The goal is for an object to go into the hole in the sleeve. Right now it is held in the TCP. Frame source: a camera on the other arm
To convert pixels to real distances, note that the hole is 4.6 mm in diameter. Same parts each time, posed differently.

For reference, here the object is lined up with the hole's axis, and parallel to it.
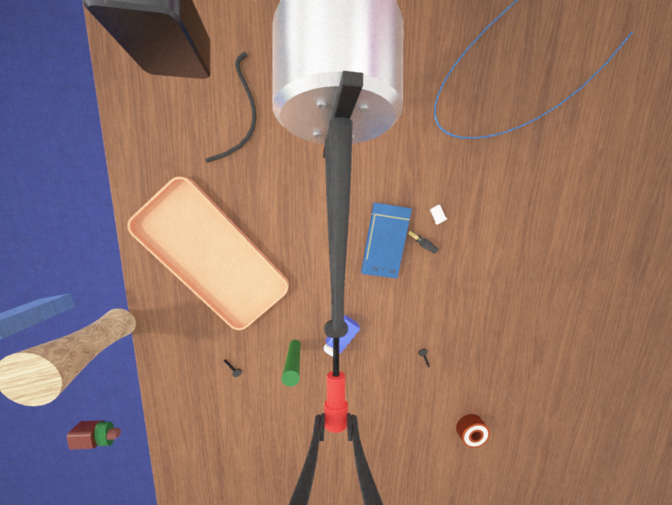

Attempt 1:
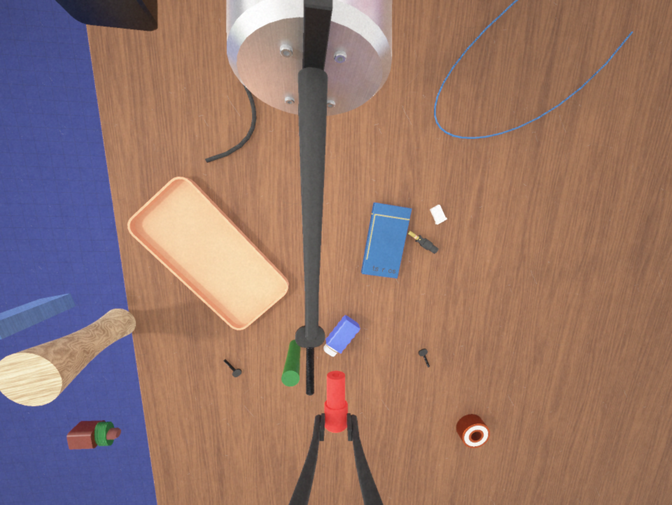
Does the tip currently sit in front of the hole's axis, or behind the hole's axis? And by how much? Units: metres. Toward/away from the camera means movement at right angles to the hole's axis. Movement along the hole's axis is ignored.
In front, 0.028 m
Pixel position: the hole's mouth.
[336, 375]
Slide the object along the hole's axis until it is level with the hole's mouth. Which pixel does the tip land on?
[310, 404]
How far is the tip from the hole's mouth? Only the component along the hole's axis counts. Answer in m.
0.005 m

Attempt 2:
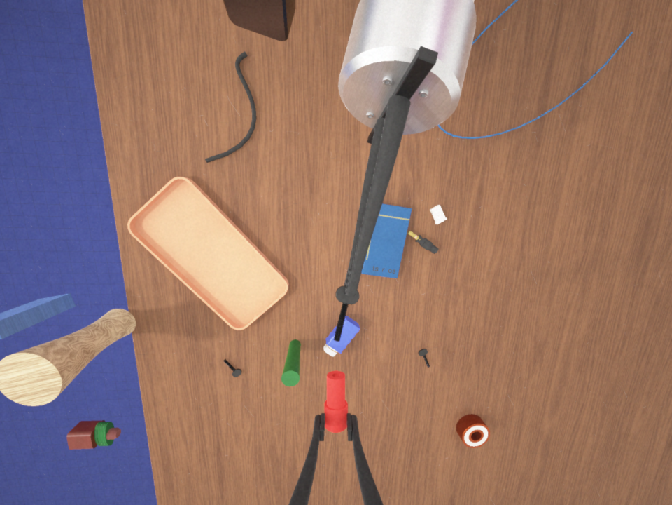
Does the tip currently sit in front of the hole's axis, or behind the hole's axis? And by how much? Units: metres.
0.000 m
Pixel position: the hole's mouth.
[336, 375]
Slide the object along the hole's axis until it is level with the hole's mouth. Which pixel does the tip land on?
[336, 375]
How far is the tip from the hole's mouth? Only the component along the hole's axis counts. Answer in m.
0.020 m

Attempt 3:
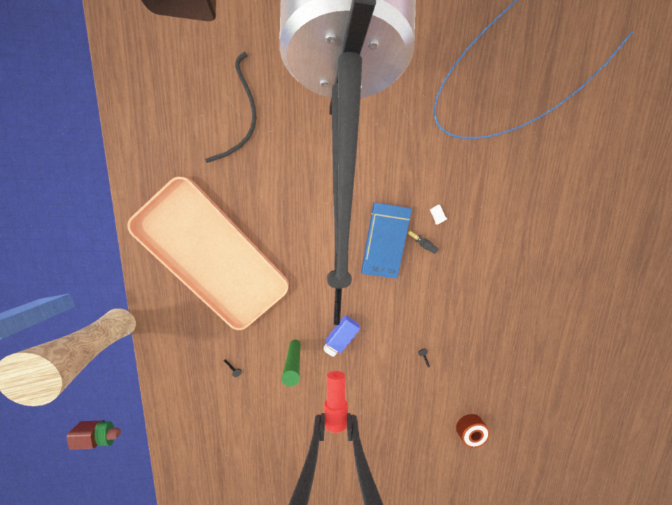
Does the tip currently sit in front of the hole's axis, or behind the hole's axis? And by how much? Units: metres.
0.000 m
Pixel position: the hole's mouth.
[336, 375]
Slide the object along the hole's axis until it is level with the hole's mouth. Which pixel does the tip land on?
[336, 375]
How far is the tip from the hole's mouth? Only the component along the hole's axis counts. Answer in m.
0.030 m

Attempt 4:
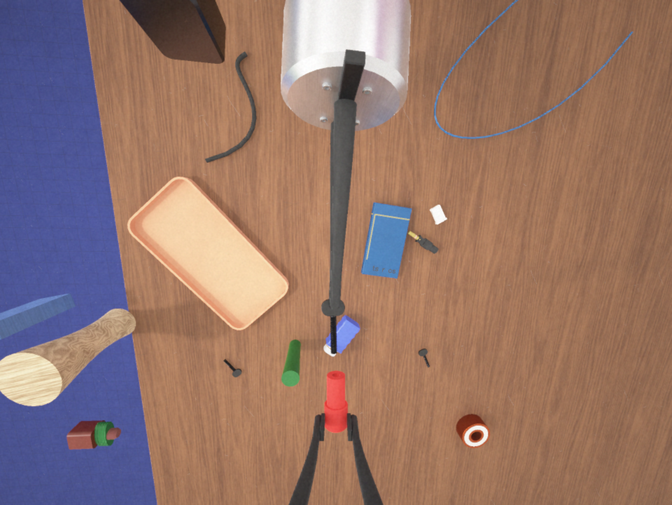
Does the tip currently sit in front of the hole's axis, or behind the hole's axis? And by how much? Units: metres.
Behind, 0.003 m
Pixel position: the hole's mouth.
[336, 375]
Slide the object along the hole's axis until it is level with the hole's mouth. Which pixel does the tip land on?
[333, 372]
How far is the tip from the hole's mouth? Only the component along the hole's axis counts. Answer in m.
0.012 m

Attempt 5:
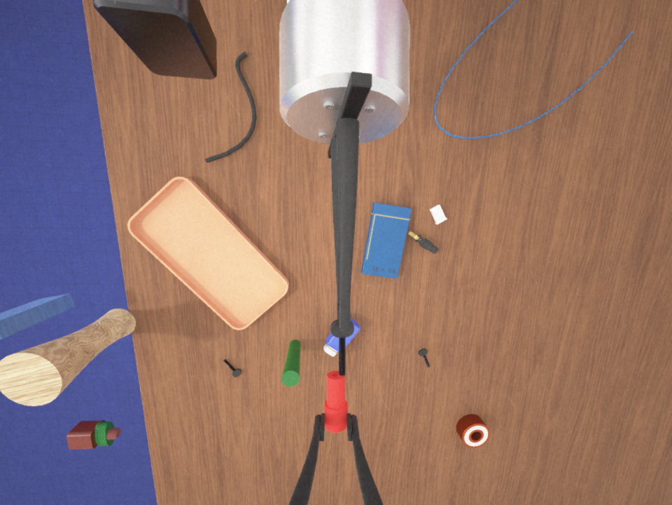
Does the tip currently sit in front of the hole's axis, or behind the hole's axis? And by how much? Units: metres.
Behind, 0.001 m
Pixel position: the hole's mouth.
[336, 375]
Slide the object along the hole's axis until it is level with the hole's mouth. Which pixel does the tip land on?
[342, 374]
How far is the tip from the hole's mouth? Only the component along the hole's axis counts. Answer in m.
0.000 m

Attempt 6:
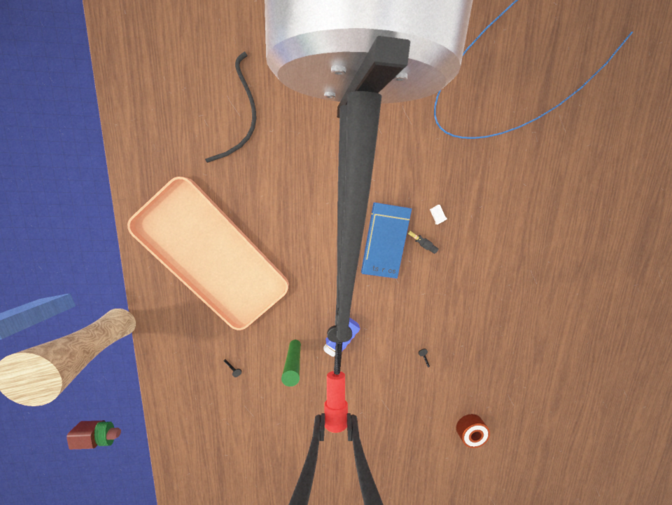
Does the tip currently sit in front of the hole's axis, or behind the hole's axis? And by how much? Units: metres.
Behind, 0.002 m
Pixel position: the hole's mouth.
[336, 375]
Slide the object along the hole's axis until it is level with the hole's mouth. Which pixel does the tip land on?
[336, 373]
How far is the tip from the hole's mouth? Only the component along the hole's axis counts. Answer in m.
0.001 m

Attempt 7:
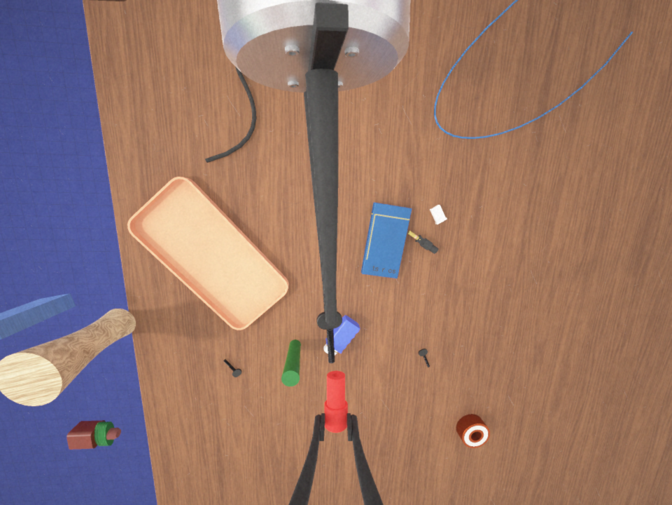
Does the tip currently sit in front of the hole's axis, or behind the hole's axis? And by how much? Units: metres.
0.000 m
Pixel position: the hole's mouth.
[336, 375]
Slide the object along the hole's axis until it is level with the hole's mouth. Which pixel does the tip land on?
[331, 375]
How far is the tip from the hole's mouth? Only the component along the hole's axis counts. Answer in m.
0.008 m
